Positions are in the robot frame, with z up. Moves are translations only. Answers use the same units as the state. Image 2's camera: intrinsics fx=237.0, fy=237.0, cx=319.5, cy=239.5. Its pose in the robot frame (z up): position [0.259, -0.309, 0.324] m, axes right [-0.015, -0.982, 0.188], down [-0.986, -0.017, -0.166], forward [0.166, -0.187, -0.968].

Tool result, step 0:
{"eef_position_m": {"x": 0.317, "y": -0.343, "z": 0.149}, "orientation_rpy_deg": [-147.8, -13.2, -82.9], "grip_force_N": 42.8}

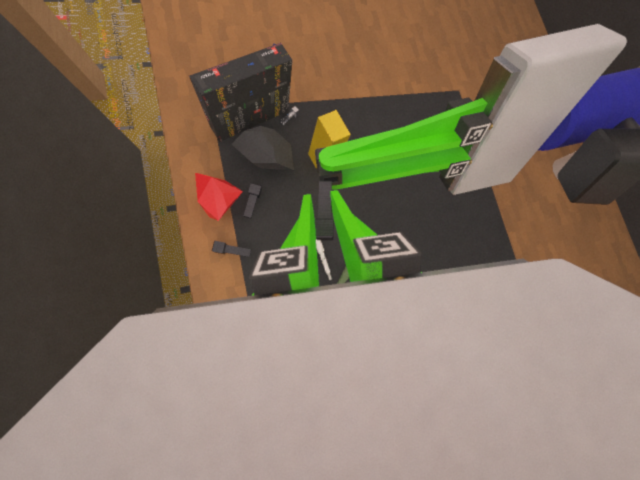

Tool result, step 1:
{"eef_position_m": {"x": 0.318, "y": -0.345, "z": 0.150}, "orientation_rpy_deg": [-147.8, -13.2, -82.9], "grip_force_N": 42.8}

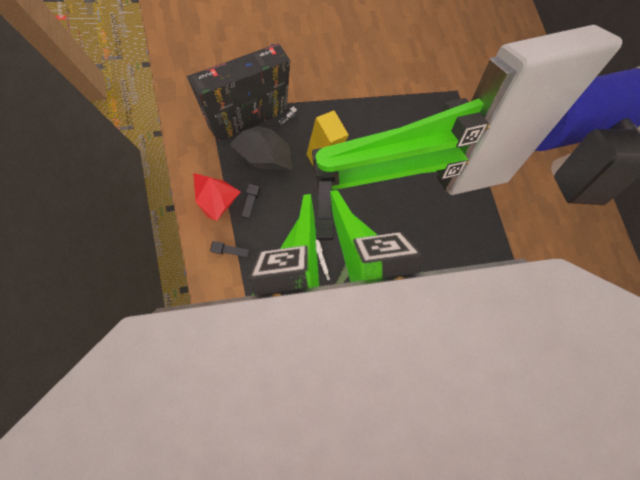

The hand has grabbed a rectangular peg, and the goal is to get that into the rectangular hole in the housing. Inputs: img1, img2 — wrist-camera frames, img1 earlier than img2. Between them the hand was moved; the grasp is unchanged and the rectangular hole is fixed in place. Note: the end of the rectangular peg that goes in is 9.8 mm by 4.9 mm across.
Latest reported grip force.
42.8 N
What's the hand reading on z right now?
0.150 m
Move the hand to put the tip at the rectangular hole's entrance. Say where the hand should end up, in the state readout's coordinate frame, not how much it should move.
{"x": 0.320, "y": -0.347, "z": 0.150}
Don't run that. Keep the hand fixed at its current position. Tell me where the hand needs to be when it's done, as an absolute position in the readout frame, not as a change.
{"x": 0.318, "y": -0.345, "z": 0.150}
